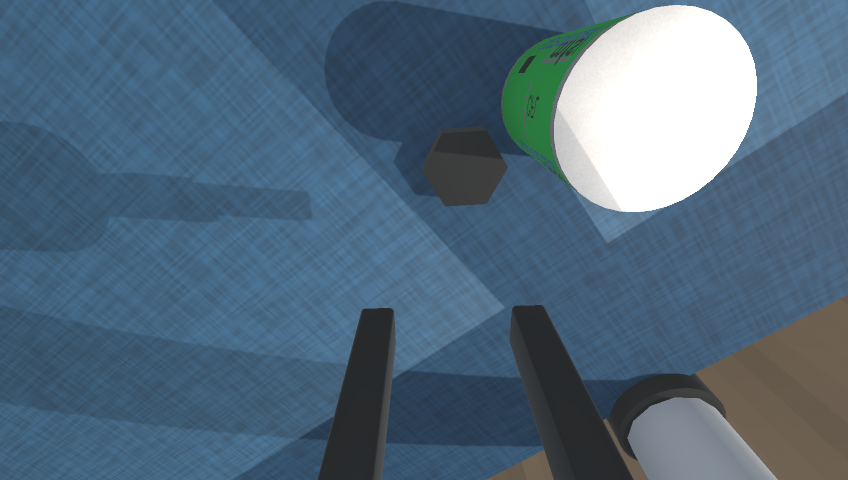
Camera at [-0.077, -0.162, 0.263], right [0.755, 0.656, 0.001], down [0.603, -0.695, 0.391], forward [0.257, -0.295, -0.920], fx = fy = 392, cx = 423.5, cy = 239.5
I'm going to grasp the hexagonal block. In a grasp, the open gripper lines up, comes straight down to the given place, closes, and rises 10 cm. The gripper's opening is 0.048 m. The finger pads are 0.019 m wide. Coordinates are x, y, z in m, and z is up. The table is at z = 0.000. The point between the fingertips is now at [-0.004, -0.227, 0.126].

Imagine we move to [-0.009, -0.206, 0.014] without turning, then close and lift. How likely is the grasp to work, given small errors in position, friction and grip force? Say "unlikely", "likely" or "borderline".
borderline

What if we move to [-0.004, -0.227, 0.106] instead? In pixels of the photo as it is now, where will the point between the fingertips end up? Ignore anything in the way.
[449, 299]

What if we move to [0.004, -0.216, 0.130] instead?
[484, 324]
